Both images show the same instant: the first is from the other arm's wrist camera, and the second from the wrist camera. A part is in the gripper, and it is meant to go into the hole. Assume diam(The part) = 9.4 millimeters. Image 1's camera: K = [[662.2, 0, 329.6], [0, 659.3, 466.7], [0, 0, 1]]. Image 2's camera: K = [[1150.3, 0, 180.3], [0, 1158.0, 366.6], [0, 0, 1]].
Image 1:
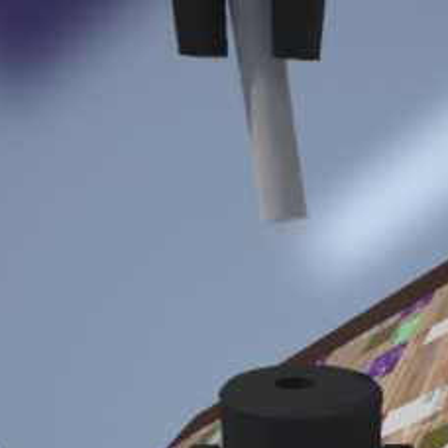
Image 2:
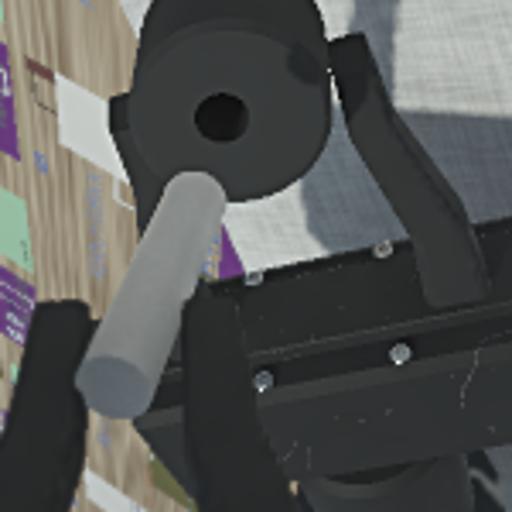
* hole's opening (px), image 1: (295, 383)
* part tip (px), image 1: (285, 220)
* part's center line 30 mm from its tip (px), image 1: (261, 58)
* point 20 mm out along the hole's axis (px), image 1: (293, 290)
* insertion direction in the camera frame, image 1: [0.00, 0.91, 0.41]
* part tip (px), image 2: (195, 199)
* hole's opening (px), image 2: (222, 118)
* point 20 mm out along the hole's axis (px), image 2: (219, 180)
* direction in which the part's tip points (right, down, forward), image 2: [0.22, -0.59, 0.78]
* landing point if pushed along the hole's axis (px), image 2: (203, 91)
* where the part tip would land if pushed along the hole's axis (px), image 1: (289, 375)

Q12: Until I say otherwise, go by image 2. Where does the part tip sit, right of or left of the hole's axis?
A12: left

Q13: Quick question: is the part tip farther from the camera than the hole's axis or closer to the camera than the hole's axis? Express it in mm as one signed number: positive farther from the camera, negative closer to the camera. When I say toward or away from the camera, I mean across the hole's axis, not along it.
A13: -5.0

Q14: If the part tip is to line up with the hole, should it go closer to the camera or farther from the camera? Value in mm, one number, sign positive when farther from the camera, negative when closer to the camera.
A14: 5.0

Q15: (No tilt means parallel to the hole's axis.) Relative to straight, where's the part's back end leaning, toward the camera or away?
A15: It's leaning toward the camera.

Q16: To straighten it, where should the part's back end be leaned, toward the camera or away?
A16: It should be leaned away from the camera.

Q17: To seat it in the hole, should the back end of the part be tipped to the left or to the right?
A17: right

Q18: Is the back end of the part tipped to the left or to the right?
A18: left
